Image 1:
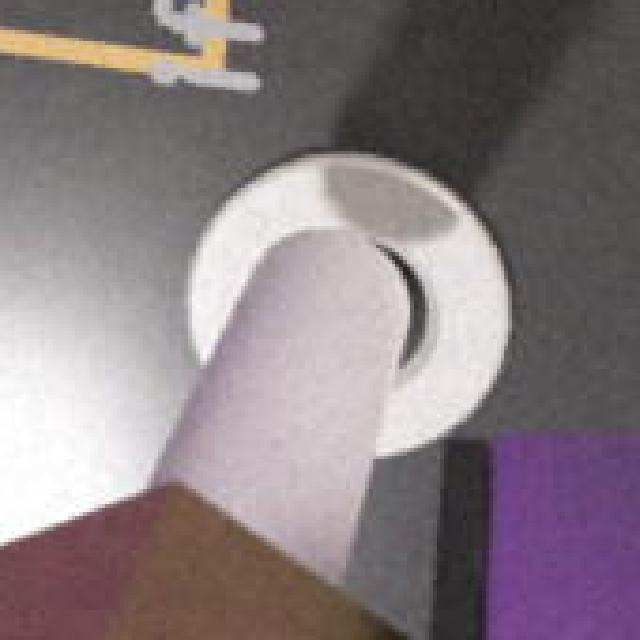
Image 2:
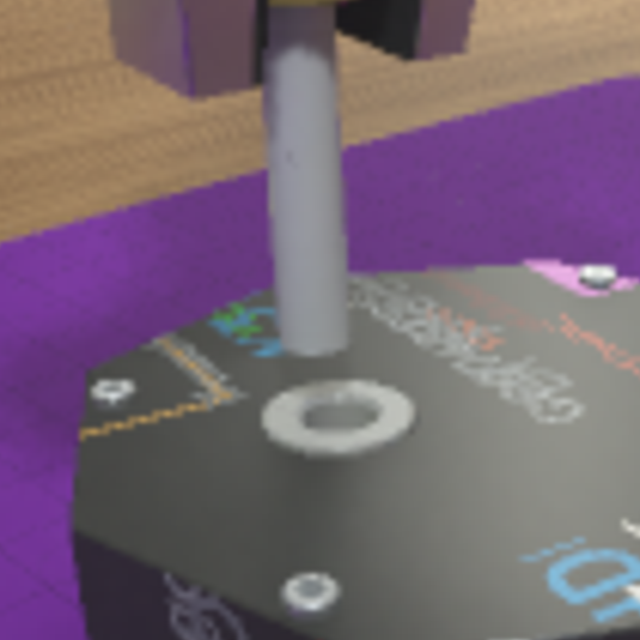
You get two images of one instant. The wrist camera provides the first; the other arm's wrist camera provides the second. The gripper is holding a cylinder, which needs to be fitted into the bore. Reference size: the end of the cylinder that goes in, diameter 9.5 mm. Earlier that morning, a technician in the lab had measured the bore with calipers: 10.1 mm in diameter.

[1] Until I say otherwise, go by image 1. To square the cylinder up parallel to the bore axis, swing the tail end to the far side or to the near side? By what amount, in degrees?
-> far side, 1.2°
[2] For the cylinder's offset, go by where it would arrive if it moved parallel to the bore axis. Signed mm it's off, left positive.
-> 1 mm
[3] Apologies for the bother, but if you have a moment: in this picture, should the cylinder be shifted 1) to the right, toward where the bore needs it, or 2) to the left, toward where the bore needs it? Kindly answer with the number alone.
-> 1
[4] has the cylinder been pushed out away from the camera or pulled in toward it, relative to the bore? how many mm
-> pulled in toward the camera, 4 mm
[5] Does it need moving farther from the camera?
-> Yes.
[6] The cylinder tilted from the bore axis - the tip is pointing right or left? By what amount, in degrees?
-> right, 1.4°
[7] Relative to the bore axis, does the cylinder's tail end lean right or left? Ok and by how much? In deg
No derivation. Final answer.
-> left, 1.4°
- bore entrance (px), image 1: [347, 316]
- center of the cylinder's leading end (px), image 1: [327, 307]
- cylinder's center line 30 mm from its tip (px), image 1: [236, 552]
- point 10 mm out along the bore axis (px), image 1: [329, 383]
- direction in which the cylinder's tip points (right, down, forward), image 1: [0.04, -0.44, 0.90]
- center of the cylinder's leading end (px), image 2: [316, 340]
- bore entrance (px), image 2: [338, 412]
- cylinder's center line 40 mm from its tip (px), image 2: [297, 39]
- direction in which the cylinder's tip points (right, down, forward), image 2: [-0.01, 0.95, 0.31]
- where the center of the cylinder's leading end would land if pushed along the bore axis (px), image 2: [319, 401]
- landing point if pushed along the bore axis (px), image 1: [343, 252]
